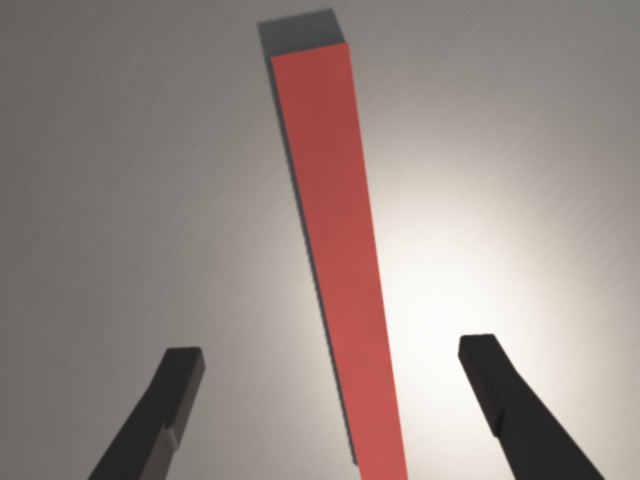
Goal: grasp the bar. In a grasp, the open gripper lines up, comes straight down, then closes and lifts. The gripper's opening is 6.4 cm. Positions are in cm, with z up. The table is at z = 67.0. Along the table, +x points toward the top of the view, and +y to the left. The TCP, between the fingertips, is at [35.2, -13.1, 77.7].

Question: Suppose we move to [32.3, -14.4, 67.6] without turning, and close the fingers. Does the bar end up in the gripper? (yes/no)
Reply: yes

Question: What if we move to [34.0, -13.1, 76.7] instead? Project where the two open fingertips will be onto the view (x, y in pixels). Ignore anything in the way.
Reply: [216, 365] and [441, 355]

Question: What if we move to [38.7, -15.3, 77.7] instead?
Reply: [287, 229] and [583, 214]

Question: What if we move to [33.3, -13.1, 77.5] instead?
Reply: [213, 404] and [445, 394]

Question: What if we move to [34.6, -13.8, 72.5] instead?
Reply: [258, 274] and [430, 266]

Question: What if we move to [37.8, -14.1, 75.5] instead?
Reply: [247, 228] and [482, 216]

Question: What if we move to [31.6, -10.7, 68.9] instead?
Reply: [207, 290] and [340, 283]

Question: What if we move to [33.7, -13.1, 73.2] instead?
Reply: [238, 305] and [413, 297]
